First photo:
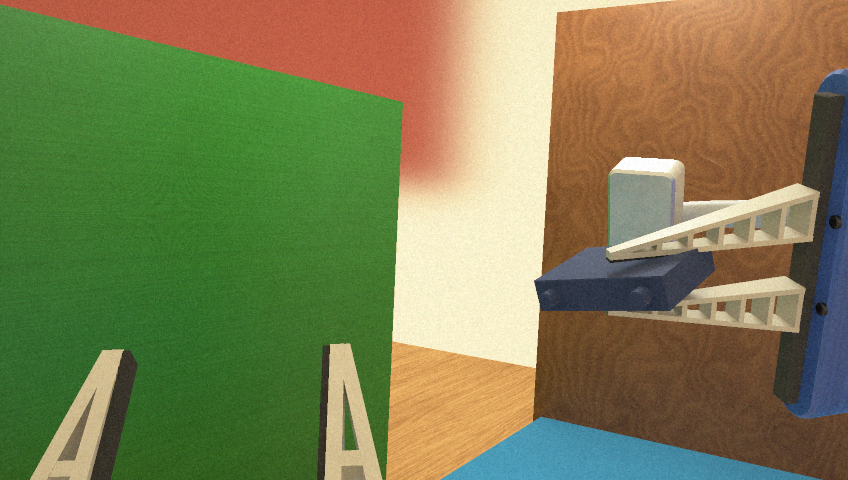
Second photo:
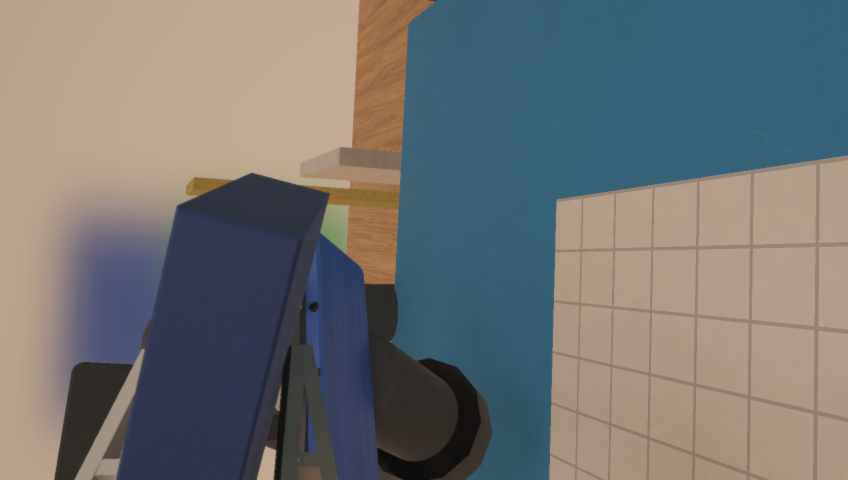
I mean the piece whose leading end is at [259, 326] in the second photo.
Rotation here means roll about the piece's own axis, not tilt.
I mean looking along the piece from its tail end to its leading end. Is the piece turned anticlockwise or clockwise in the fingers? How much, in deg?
16° clockwise
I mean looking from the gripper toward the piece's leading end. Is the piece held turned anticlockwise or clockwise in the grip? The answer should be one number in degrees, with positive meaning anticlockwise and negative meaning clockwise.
-16
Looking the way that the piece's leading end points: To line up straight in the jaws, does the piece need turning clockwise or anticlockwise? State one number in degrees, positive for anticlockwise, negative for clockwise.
16
